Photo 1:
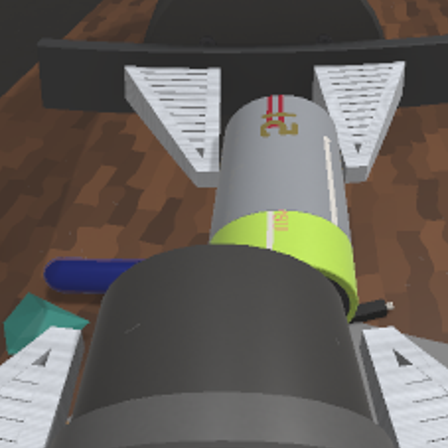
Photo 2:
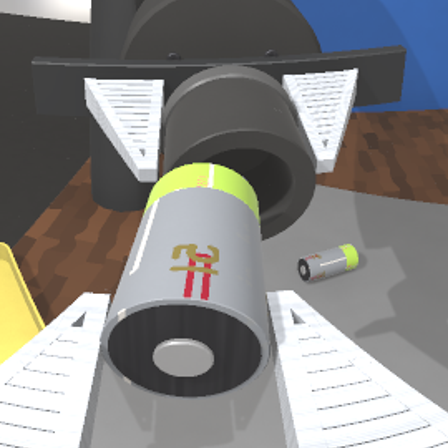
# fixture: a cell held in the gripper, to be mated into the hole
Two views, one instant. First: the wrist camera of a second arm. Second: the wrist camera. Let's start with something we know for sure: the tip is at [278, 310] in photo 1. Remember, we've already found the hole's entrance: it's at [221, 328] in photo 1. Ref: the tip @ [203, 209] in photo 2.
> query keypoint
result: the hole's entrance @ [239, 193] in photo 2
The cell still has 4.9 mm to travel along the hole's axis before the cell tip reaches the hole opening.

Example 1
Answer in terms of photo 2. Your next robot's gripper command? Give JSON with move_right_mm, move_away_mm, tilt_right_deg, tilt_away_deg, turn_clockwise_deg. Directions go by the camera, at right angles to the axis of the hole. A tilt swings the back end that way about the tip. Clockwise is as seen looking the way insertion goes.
{"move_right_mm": 9.2, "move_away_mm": 0.1, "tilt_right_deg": 4, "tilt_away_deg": 9, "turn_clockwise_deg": 0}
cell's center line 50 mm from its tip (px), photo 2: [183, 355]
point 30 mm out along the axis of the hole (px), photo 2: [254, 277]
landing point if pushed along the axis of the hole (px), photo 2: [202, 197]
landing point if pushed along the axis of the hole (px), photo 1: [280, 330]
